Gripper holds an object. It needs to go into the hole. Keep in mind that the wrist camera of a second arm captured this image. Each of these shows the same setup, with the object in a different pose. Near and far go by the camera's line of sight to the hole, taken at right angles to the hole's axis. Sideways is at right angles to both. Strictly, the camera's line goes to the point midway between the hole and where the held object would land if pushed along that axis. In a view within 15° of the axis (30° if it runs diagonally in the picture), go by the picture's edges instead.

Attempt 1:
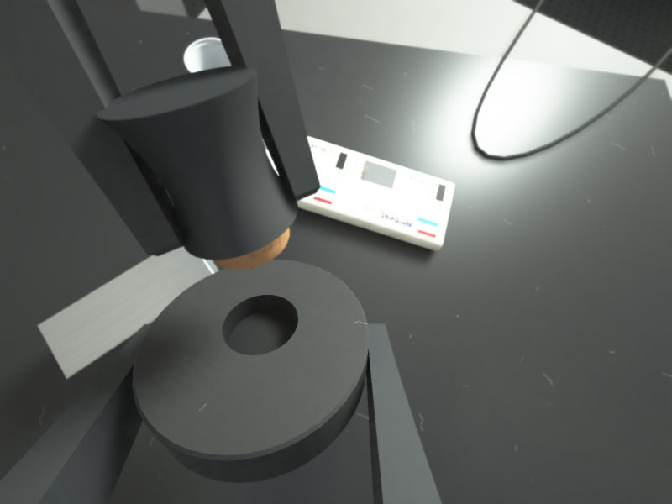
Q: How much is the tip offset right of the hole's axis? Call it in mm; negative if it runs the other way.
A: +2.6

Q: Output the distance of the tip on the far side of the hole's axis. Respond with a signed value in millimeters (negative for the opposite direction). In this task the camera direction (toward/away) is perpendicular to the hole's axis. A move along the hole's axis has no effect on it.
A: +1.3

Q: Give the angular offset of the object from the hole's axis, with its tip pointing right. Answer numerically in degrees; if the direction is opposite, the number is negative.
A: +9.8
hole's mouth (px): [260, 322]
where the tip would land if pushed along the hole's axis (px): [268, 316]

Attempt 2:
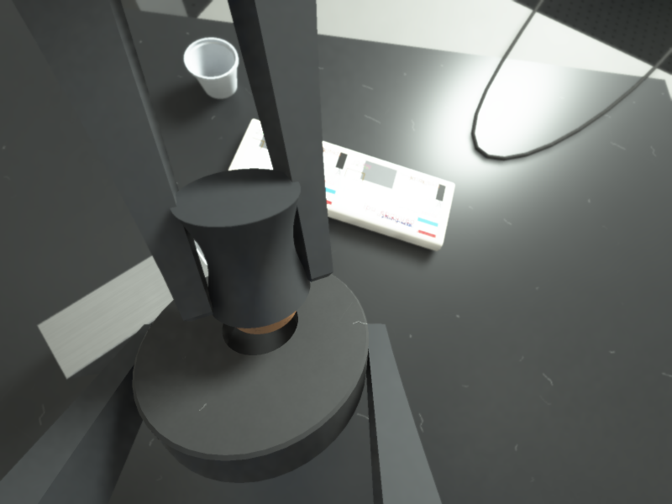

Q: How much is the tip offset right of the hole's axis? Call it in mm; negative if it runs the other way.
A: +2.0

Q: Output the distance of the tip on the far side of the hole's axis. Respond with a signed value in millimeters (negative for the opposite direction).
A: -0.9

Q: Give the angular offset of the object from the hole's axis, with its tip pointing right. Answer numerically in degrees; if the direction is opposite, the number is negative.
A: +0.1
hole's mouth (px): [260, 322]
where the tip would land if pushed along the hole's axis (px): [267, 322]

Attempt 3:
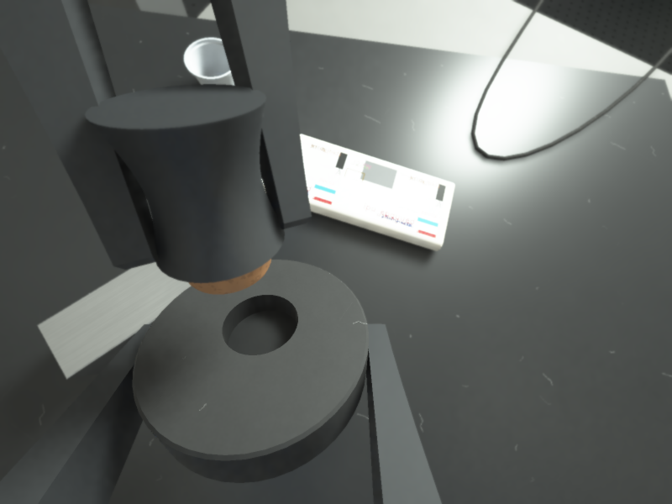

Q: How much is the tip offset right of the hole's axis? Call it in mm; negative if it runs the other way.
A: -3.9

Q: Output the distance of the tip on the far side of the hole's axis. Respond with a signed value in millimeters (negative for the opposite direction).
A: -3.2

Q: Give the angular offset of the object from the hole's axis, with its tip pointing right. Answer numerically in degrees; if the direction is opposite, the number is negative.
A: 0.0
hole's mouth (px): [260, 322]
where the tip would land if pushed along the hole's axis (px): [250, 334]

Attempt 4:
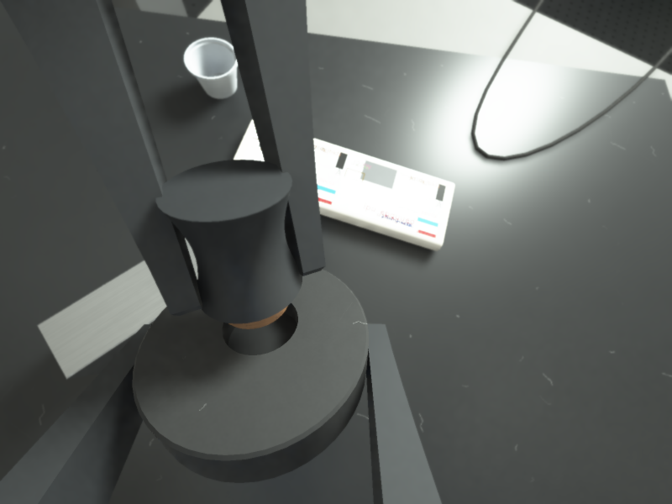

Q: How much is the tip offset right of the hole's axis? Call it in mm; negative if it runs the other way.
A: 0.0

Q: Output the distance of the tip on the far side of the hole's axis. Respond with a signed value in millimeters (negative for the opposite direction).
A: 0.0

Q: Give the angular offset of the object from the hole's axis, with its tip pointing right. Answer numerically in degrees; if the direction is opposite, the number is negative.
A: 0.0
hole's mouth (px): [260, 322]
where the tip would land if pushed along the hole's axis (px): [260, 322]

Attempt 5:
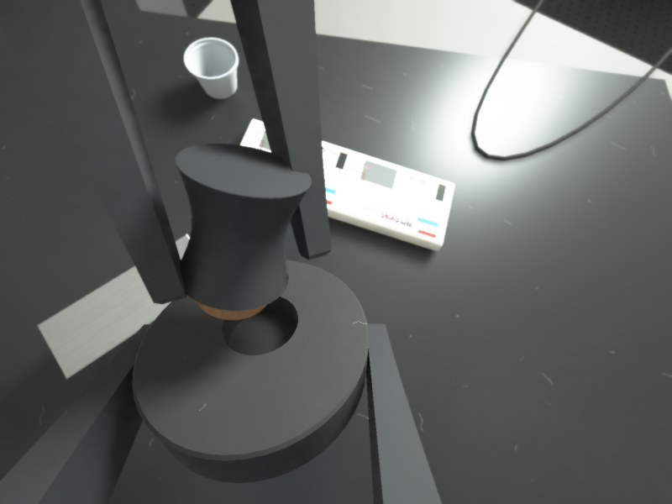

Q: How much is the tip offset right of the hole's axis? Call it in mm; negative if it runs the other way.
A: -5.3

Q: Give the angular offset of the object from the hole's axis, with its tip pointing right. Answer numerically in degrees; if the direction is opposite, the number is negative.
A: -16.3
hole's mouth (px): [260, 322]
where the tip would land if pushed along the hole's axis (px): [242, 325]
